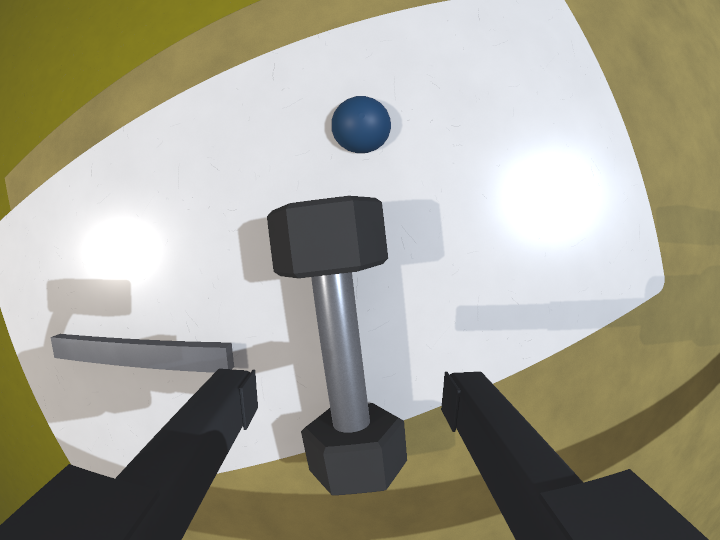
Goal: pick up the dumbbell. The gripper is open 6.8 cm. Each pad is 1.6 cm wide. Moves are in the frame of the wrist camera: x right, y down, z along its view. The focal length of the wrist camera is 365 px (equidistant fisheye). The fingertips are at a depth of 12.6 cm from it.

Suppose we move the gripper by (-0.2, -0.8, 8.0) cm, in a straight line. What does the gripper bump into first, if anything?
Nothing
